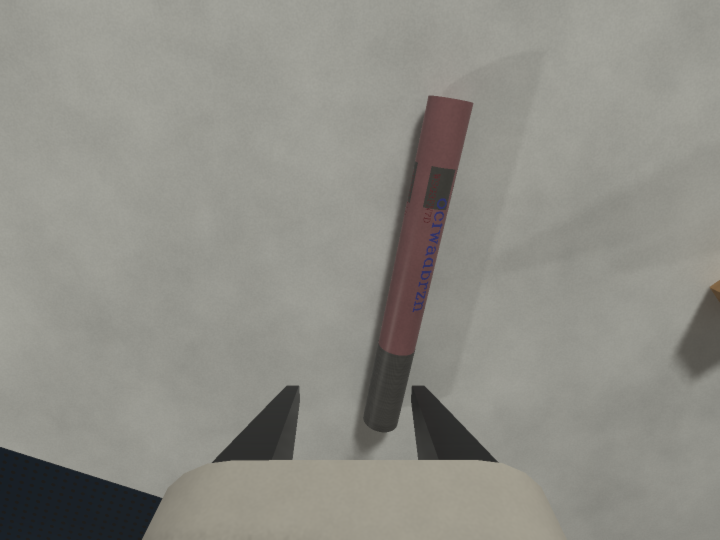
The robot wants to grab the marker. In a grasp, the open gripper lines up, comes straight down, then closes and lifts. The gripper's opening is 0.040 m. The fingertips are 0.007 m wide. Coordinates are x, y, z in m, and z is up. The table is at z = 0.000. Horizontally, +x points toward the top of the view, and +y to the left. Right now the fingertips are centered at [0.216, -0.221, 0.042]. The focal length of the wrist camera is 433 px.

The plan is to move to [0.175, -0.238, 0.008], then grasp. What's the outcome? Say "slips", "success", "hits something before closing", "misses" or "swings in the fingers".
success
